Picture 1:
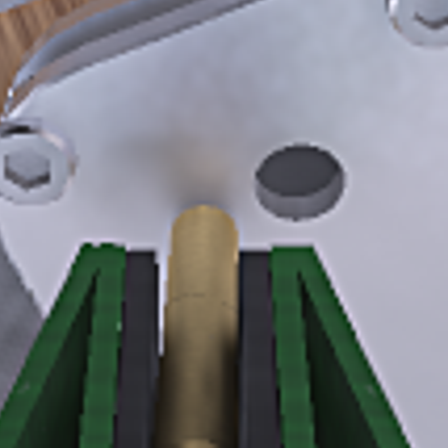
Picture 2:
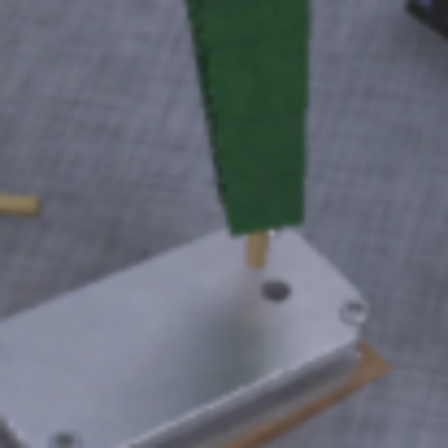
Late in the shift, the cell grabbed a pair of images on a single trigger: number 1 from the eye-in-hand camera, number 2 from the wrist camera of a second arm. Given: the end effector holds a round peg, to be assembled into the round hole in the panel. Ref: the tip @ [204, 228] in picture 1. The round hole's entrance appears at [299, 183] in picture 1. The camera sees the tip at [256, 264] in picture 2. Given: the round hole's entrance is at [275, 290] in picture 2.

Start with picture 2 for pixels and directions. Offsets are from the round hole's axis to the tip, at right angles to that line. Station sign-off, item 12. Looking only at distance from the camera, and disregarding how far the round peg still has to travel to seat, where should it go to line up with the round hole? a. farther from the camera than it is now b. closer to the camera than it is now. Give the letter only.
b
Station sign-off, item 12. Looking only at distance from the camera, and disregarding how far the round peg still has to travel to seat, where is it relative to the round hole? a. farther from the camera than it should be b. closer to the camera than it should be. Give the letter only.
a
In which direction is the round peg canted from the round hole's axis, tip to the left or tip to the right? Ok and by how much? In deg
Right, 0.3°
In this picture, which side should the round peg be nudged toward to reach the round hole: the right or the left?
It should be nudged toward the right.
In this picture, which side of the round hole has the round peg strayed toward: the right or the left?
It has strayed toward the left.
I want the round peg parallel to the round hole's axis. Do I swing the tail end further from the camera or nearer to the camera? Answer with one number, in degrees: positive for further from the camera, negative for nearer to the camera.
-1.1
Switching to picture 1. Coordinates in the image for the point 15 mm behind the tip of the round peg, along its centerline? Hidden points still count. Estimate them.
[199, 338]
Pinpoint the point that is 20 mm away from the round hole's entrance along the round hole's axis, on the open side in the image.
[320, 327]
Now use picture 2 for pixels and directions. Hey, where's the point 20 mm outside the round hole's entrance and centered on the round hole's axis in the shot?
[283, 215]
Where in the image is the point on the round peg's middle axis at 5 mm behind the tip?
[257, 246]
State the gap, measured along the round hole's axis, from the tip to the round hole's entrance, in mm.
1.6 mm
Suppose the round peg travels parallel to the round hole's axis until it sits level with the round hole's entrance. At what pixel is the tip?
[255, 270]
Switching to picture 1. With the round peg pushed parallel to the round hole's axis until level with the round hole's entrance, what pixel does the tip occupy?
[204, 218]
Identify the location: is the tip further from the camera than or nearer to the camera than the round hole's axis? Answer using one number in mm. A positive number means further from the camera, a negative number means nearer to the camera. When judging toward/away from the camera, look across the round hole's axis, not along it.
2.5
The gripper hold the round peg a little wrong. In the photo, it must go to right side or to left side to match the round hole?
Right side
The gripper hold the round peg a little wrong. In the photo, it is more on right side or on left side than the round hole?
Left side
